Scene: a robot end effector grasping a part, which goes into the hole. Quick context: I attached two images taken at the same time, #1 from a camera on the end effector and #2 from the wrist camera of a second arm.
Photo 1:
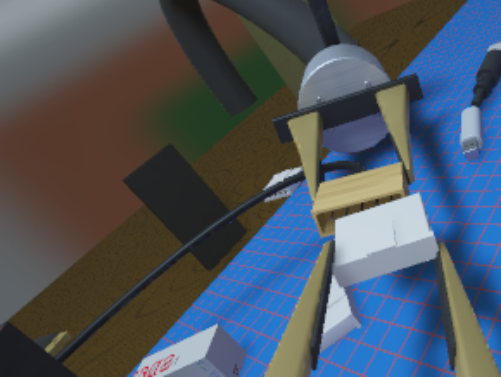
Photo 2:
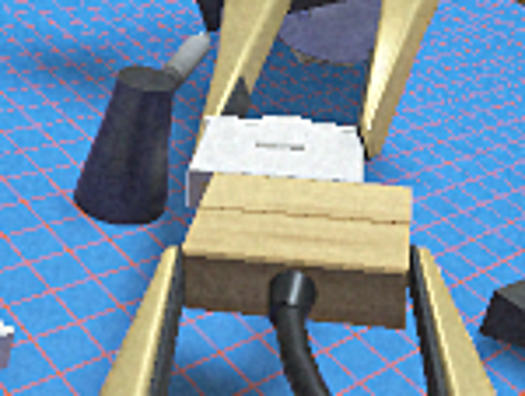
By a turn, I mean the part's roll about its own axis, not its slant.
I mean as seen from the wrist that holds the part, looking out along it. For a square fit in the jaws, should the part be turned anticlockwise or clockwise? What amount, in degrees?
Clockwise, 19°
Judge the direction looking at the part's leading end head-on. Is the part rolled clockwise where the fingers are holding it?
Yes
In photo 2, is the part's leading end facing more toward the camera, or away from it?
Toward
